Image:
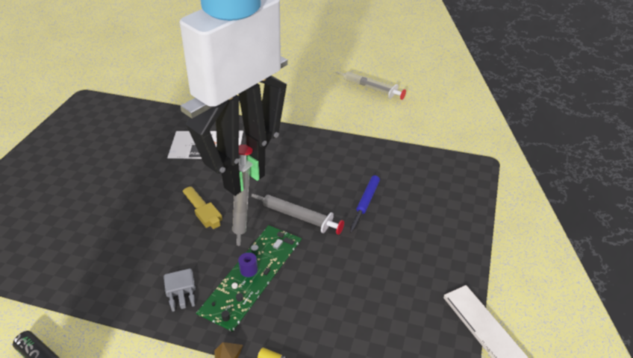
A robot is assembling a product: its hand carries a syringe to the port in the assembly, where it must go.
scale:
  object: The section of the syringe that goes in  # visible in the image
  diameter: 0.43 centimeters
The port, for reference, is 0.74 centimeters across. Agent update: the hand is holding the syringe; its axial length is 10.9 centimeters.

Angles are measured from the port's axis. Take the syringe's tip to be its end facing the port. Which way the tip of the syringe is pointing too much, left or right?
It points too much to the left.
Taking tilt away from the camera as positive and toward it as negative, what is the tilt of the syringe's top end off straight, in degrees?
+5.6°
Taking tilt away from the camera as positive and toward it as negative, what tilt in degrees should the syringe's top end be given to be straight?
-5.6°
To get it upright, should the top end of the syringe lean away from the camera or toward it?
toward
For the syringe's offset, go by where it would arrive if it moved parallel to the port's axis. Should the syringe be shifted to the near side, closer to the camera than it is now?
Yes
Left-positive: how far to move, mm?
-6 mm
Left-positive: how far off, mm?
6 mm
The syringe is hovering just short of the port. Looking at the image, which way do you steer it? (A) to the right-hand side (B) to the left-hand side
A
